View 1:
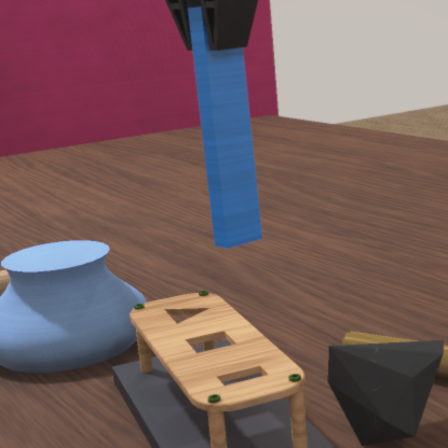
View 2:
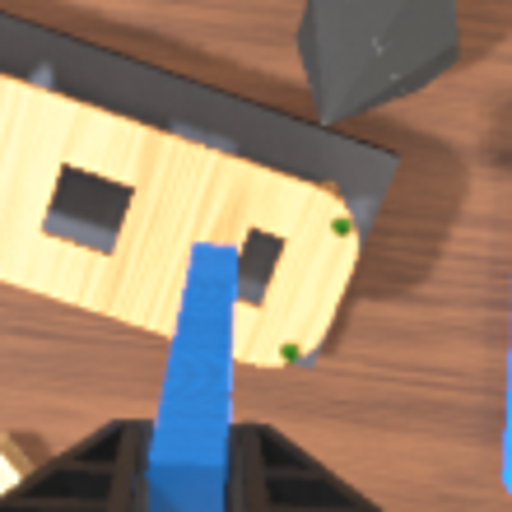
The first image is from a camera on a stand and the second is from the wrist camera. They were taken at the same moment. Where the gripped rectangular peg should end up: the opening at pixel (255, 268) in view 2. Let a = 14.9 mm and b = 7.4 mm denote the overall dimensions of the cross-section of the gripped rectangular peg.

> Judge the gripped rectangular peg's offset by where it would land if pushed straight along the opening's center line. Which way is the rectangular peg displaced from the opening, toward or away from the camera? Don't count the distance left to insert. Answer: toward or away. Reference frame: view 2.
toward
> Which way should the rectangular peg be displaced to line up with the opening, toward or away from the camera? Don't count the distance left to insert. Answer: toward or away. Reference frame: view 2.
away
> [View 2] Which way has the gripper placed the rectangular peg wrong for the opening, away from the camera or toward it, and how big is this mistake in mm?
Toward the camera, 11.1 mm.
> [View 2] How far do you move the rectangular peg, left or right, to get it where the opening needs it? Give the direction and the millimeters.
7.8 mm right
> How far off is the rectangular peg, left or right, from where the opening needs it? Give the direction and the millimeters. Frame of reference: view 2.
7.8 mm left
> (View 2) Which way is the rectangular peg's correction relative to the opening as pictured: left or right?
Right
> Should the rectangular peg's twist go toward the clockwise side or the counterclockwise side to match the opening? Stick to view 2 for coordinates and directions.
clockwise
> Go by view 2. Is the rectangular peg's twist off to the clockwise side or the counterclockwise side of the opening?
counterclockwise
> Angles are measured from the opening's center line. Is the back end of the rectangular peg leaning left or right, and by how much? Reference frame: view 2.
Left, 2°
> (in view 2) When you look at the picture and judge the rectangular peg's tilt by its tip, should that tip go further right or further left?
The tip should go further left.
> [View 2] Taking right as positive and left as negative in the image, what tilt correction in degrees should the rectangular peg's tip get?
-2°
